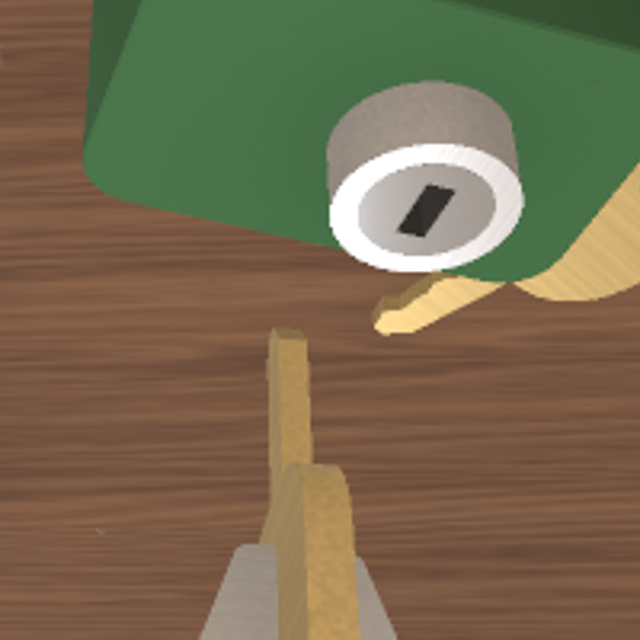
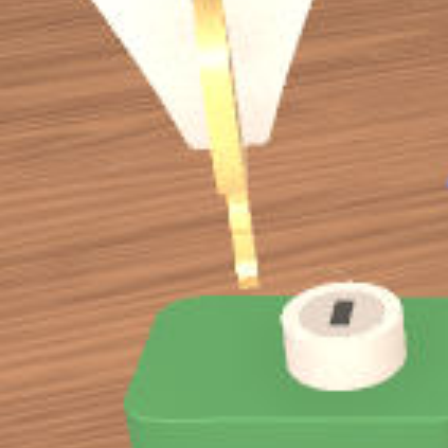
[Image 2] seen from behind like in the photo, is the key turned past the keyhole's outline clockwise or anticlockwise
anticlockwise
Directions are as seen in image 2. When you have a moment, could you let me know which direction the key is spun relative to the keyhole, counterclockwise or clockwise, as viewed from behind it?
Counterclockwise
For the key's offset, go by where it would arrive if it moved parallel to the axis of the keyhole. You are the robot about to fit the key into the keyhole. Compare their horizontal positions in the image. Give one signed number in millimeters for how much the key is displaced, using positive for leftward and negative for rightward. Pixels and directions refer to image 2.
+12.2 mm
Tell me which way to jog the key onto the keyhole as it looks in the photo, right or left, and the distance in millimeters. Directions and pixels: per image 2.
Right, 12.2 millimeters
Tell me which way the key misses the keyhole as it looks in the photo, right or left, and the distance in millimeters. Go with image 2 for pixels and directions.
Left, 12.2 millimeters
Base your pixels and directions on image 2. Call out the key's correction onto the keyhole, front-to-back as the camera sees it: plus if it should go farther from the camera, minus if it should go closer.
+6.2 mm
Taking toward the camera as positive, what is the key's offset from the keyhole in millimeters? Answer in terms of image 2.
6.2 mm
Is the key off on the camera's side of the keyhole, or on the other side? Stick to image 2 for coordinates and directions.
the camera's side
